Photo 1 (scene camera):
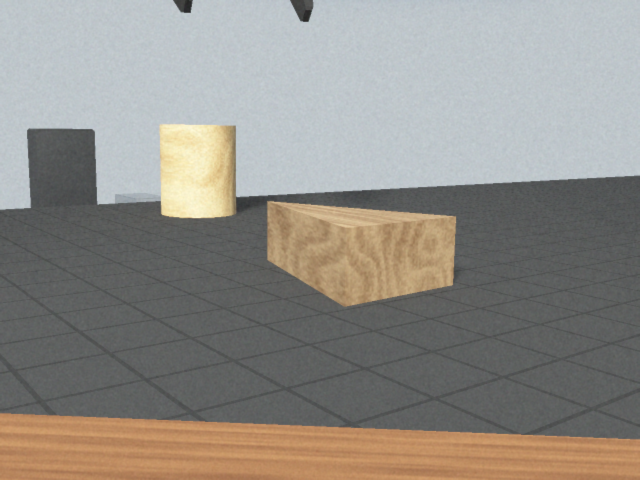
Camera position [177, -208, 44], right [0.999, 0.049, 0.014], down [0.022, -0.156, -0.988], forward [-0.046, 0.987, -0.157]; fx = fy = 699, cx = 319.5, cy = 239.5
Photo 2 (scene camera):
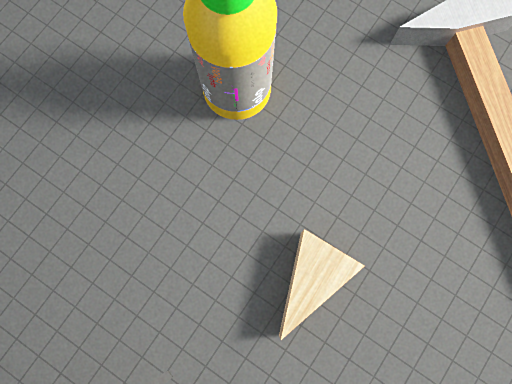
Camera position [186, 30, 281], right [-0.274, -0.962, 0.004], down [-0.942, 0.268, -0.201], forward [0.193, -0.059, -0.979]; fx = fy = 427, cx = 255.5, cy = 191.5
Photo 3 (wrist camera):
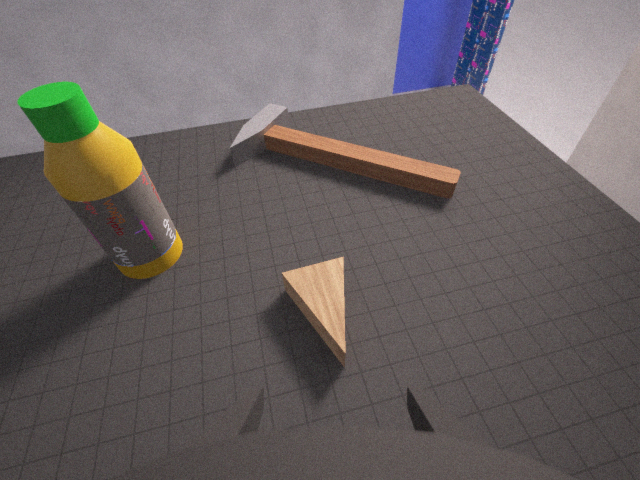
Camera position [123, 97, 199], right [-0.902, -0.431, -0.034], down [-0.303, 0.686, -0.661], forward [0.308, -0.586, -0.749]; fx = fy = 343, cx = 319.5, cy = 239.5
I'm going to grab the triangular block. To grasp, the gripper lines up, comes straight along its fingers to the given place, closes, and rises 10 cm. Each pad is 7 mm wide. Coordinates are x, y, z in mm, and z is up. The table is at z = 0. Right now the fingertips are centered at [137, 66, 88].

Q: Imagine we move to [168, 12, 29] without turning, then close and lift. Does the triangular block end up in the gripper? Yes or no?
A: No

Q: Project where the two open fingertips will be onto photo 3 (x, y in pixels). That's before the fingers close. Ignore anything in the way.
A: [283, 312] and [362, 311]
